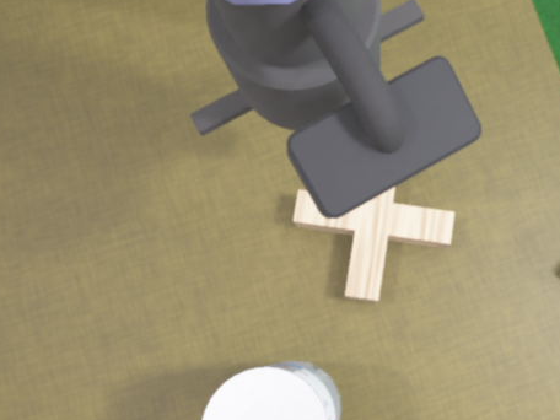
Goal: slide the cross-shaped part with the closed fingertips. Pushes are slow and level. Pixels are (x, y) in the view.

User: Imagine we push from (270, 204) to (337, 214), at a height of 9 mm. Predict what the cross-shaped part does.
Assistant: It slides along with almost no turn.

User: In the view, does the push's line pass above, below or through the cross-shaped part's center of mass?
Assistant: Through it

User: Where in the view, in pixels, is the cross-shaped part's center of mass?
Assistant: (374, 219)
